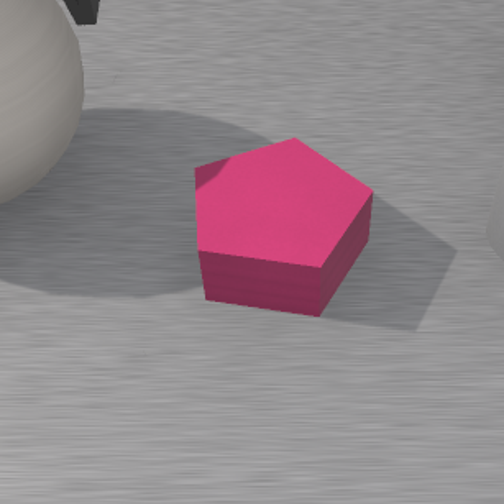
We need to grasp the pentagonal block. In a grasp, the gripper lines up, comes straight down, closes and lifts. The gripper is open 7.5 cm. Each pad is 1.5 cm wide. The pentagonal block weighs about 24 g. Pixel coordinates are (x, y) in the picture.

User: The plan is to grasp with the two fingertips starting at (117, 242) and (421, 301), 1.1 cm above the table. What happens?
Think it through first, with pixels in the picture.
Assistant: Way in: clear.
The fingers overlap it by 0.8 cm from their tips.
Width at the pads: 3.5 cm
Once gripped, the pads press on it about 20° from head-on.
Weight: about 24 g
Center of mass: (277, 225), 1.6 cm horizontally from the middle of where it's gripped
The pads can hold that.
Answer: It's held firmly, and lifts cleanly.
